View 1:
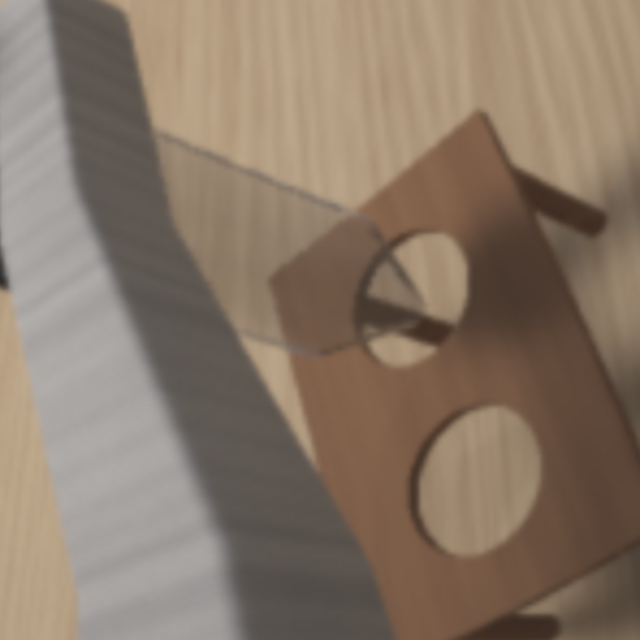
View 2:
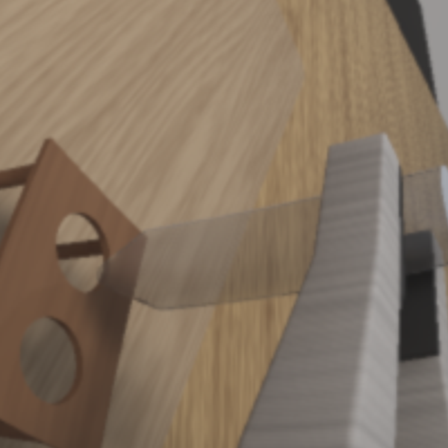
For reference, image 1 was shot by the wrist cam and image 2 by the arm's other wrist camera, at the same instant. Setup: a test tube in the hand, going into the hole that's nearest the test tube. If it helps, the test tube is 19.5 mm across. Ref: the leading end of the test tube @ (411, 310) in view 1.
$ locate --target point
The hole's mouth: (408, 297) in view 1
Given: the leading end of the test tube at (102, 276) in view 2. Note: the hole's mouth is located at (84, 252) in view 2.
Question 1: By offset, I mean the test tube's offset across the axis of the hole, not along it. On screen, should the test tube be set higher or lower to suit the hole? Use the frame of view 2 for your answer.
higher
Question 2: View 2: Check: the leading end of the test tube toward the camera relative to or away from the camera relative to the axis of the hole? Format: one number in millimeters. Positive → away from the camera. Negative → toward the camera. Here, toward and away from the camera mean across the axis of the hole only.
-1.2
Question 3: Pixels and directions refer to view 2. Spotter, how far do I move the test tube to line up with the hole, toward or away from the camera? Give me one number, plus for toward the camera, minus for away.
-1.2 mm
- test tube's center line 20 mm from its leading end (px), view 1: (314, 278)
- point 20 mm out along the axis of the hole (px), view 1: (318, 264)
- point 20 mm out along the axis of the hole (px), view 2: (145, 244)
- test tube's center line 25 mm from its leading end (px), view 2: (184, 265)
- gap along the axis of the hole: 5.8 mm
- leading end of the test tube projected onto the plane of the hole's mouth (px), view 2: (85, 277)
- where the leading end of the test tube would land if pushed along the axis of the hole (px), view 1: (435, 319)
